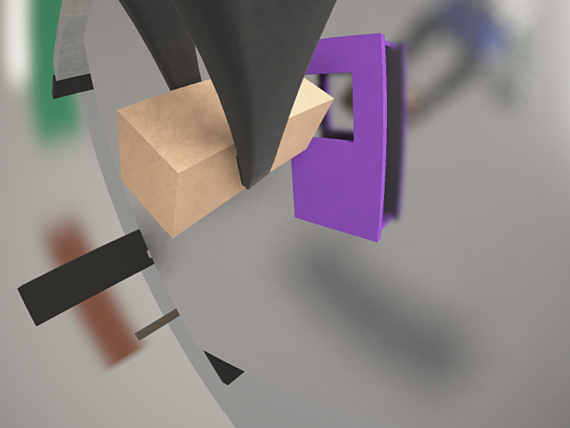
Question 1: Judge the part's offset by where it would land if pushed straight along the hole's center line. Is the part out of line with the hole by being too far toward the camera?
No
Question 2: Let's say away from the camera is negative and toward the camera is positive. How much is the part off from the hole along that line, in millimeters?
-4 mm
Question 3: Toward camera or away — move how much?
4 mm toward the camera.
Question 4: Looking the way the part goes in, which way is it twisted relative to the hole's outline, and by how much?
Clockwise, 36°
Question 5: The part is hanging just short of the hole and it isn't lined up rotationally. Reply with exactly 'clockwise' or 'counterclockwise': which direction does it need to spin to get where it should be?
counterclockwise
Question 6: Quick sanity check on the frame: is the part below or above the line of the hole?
Above
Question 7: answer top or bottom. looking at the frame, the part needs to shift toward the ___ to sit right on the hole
bottom
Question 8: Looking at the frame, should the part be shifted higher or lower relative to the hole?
Lower
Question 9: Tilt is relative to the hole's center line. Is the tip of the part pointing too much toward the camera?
No
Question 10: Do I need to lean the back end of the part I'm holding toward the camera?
No.
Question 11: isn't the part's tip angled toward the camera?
no
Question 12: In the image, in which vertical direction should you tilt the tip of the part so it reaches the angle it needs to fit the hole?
Down
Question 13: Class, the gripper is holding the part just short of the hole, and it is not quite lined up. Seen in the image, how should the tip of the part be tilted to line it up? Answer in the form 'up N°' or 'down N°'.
down 8°
